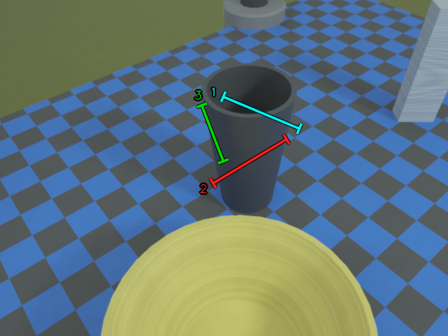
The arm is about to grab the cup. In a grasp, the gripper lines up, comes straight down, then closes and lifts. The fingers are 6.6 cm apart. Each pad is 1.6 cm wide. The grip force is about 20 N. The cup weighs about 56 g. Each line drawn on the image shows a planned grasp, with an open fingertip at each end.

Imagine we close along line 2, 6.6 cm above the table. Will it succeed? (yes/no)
no
